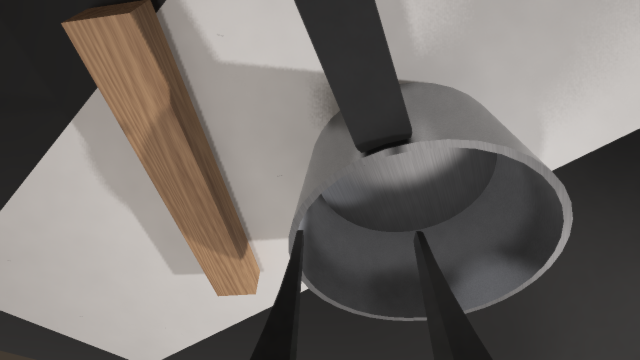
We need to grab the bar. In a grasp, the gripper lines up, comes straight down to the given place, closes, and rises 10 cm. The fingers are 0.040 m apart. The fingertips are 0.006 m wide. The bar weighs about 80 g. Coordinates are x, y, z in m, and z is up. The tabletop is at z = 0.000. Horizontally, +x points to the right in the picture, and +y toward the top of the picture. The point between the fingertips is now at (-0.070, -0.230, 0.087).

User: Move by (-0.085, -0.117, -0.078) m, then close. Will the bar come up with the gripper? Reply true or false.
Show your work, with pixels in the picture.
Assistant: Open fingertips: (200, 256) and (253, 257)
Their height above the table: 0.010 m
Way in: clear.
The fingers overlap it by 0.012 m from their tips.
Width at the pads: 0.031 m
Once gripped, the pads press on it about 5° from head-on.
Weight: about 80 g
Center of mass: (193, 187), 0.070 m horizontally from the middle of where it's gripped
The pads can hold that.
Answer: true

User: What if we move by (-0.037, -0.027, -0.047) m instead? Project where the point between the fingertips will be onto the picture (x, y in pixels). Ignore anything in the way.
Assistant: (277, 197)

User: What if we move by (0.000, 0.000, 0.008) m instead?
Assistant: (360, 252)

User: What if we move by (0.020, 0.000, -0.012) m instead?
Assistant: (408, 212)

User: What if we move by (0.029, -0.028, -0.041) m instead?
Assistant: (409, 210)

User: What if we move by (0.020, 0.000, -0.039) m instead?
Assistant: (399, 169)

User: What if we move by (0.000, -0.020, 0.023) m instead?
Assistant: (358, 321)

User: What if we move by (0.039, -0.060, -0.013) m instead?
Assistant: (427, 296)

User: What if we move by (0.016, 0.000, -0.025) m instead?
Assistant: (394, 190)
